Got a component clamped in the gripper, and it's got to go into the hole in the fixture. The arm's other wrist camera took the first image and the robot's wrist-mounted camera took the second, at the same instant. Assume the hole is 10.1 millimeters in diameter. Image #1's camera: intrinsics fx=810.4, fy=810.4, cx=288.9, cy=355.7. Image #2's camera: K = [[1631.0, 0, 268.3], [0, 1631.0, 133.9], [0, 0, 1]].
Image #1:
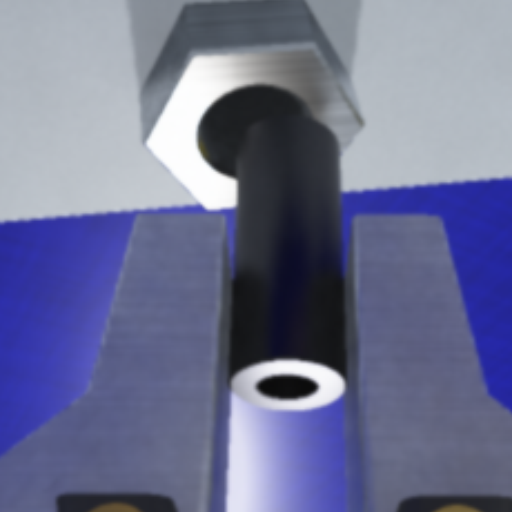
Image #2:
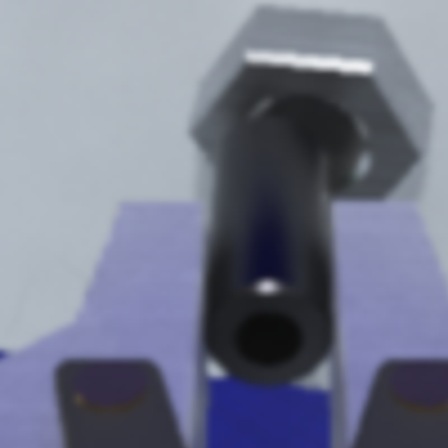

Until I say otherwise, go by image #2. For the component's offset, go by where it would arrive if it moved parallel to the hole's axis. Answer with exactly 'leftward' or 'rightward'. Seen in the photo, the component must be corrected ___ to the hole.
rightward
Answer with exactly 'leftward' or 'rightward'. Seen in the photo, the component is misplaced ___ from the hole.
leftward
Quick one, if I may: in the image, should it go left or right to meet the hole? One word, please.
right
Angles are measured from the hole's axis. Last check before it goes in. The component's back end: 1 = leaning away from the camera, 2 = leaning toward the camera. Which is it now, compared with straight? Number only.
2
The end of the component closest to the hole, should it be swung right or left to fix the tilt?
It should be swung right.
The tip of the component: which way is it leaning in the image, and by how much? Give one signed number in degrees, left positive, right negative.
7°
